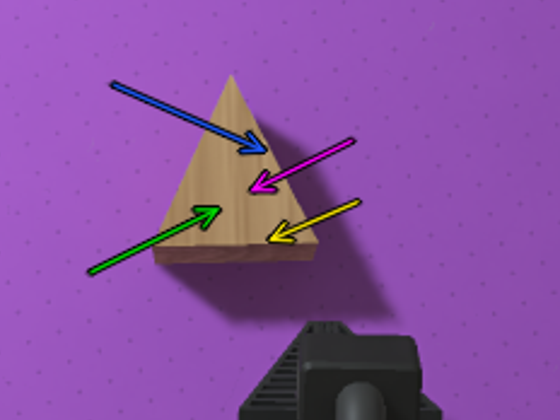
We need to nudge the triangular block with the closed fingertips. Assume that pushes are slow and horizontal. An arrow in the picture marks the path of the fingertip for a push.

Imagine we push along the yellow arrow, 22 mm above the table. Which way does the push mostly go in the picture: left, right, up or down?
left

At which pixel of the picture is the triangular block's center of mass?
(232, 197)

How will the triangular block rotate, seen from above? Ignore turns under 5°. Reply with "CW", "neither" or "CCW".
CW
